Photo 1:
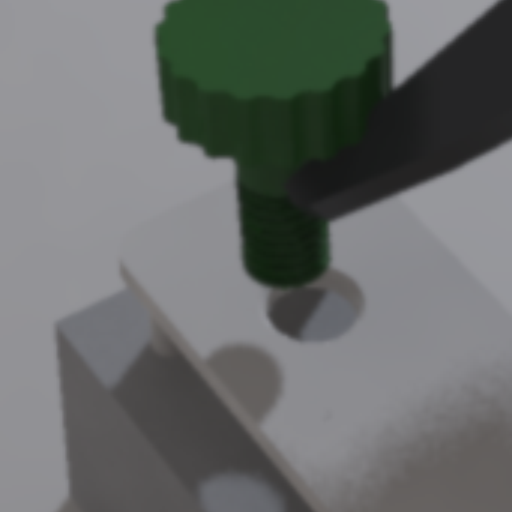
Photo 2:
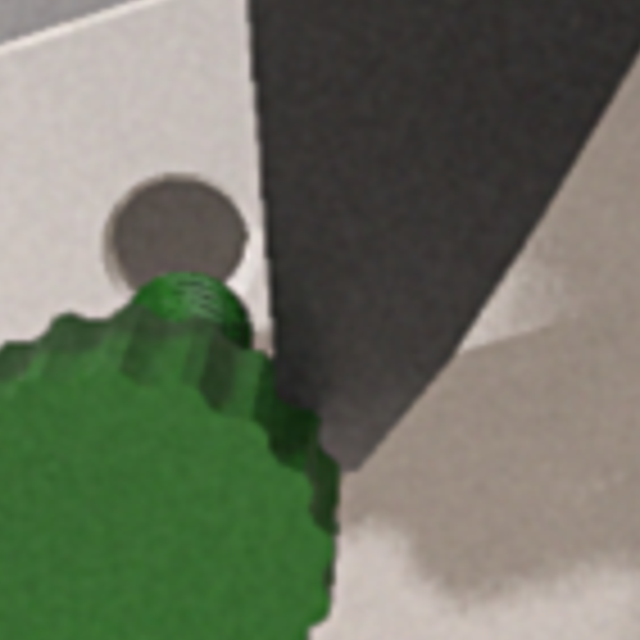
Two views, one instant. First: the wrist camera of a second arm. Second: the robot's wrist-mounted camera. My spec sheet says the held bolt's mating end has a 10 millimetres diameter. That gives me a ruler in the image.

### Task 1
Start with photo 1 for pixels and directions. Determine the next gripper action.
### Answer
Swing the held bolt's tail end 4° right and 6° closer to the camera, pivoting on its tip. Move the held bolt 3 mm right and 1 mm farther from the camera. Then guide it straight in.
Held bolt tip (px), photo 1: [286, 262]
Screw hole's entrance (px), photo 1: [312, 303]
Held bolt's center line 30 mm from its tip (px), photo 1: [272, 36]
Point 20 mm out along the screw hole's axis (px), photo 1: [316, 177]
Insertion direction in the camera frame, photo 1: [0.04, 0.65, 0.76]
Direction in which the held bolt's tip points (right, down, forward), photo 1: [0.09, 0.73, 0.68]
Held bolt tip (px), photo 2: [188, 332]
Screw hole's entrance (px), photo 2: [180, 249]
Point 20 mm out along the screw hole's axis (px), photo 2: [179, 357]
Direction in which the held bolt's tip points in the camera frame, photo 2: [0.11, -0.50, 0.86]
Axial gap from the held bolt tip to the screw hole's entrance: 8 mm
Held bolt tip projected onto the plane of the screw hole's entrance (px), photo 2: [188, 289]
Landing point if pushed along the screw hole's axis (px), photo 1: [285, 313]
